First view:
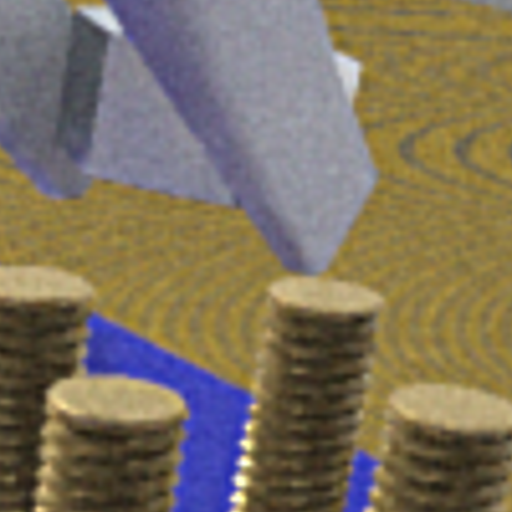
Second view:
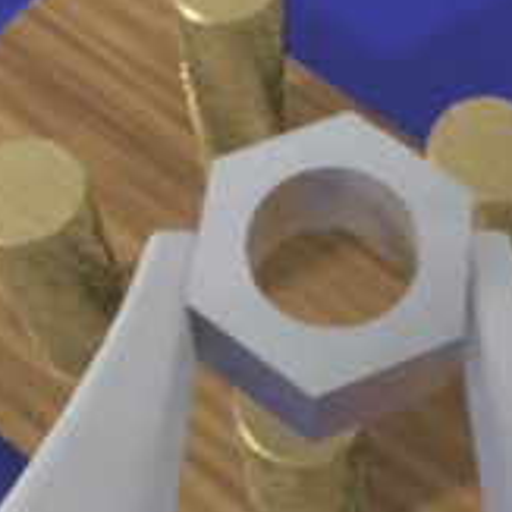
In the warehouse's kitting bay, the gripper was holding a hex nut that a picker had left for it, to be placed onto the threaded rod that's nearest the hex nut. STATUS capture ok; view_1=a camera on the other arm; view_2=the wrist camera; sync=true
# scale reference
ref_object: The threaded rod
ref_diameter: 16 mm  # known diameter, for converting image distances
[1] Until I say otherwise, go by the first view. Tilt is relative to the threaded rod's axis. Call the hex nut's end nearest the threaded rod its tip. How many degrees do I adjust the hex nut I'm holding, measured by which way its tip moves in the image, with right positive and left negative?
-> 3.0°
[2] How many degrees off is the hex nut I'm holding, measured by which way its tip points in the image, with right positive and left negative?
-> -3.0°
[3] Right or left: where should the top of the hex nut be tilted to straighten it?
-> left
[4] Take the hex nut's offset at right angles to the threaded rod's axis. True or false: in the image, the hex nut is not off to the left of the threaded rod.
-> True
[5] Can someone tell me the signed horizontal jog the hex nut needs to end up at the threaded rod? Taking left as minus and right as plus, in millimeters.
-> -4 mm
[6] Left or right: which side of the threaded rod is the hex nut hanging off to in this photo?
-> right
